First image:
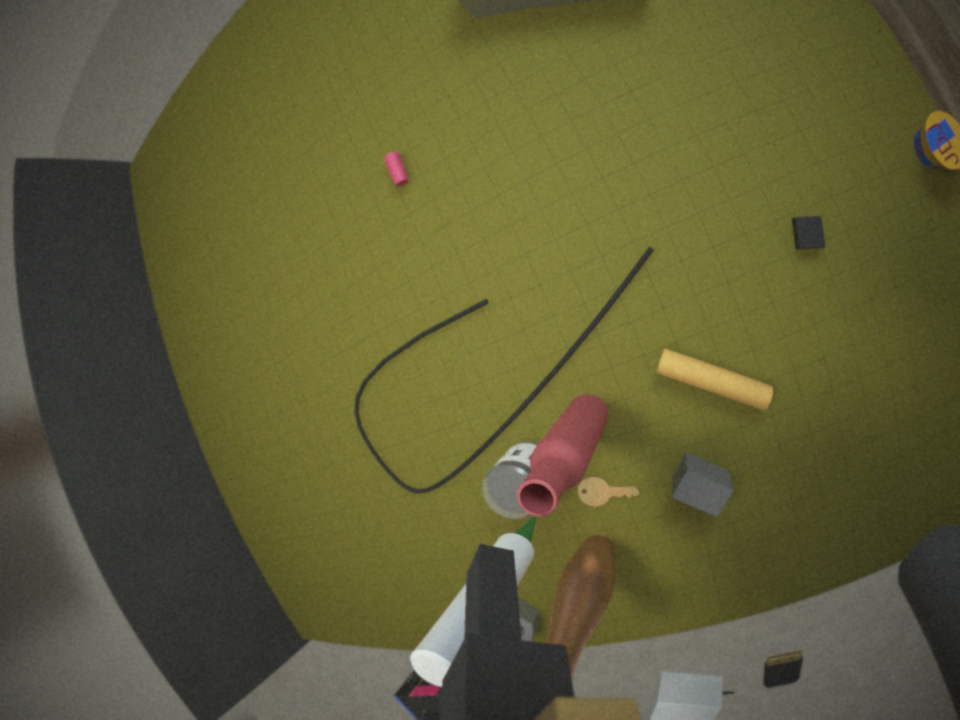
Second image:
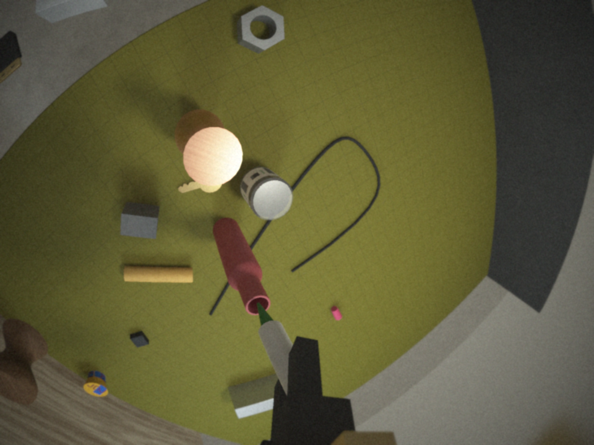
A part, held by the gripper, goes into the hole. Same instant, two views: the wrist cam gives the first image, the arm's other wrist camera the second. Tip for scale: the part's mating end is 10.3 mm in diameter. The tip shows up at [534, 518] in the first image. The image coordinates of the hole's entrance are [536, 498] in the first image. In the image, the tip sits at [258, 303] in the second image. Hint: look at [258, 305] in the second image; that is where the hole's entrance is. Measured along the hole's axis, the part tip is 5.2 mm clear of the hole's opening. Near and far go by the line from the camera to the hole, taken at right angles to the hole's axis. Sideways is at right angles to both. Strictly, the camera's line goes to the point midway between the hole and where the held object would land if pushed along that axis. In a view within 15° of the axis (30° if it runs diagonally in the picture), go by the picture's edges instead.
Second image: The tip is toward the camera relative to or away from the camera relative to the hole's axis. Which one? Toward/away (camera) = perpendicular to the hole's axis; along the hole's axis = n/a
toward
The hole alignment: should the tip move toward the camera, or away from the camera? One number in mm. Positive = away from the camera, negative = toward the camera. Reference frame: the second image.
+6.8
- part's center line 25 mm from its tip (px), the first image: [514, 550]
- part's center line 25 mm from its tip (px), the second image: [270, 329]
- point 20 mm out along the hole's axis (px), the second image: [267, 325]
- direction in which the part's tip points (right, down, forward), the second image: [-0.40, -0.40, 0.82]
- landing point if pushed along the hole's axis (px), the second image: [256, 298]
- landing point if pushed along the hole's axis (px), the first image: [537, 512]
